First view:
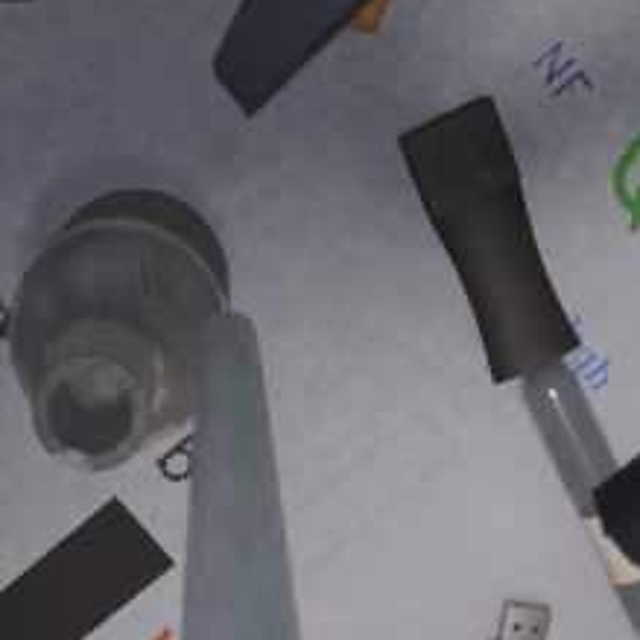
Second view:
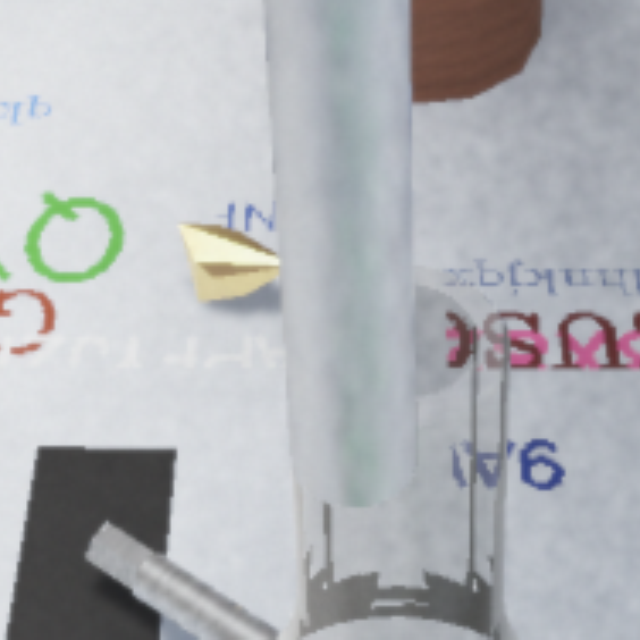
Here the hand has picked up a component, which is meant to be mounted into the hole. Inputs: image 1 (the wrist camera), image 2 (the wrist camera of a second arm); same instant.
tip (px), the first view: [228, 341]
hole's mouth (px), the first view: [90, 413]
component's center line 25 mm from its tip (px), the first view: [229, 376]
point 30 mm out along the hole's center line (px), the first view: [73, 460]
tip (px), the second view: [353, 457]
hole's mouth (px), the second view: [397, 338]
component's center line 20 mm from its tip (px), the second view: [345, 239]
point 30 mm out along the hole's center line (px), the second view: [395, 47]
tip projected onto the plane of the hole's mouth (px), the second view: [356, 588]
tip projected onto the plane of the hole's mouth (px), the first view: [227, 326]

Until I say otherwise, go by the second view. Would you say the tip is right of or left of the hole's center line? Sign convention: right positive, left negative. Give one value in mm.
-3.4

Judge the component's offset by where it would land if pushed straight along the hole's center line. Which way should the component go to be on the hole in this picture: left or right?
right

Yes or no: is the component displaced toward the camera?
Yes

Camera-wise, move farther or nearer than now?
Farther

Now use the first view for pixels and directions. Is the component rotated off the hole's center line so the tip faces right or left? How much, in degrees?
0°
